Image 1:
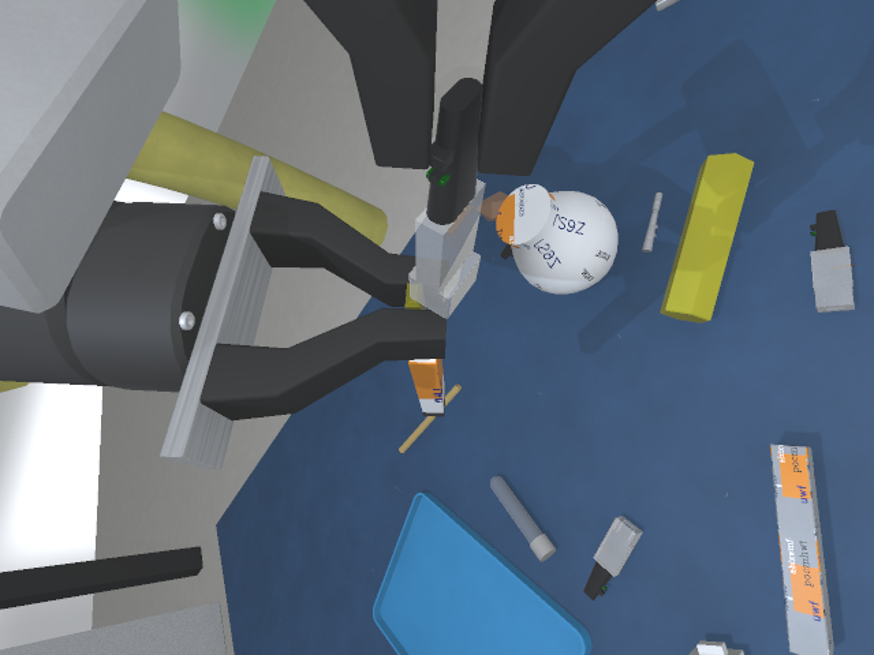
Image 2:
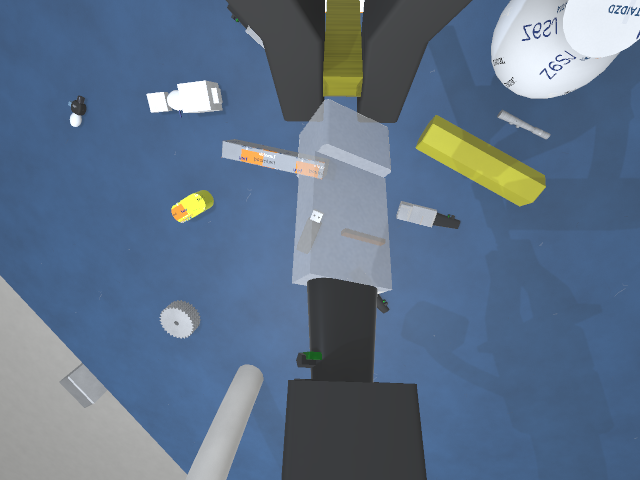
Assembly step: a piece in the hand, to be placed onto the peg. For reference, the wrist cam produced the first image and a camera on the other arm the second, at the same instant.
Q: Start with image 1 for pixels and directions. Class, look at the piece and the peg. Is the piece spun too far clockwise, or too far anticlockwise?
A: clockwise

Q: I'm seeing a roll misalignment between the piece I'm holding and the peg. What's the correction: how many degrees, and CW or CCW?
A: 30° CCW

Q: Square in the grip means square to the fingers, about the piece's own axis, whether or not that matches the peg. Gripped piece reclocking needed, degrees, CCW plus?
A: +30°

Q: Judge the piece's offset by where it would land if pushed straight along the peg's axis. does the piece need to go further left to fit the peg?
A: yes

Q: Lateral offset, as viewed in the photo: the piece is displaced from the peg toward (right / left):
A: Right

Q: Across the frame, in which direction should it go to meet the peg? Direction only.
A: left

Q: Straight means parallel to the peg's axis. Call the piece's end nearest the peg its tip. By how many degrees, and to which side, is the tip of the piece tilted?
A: 5° to the left
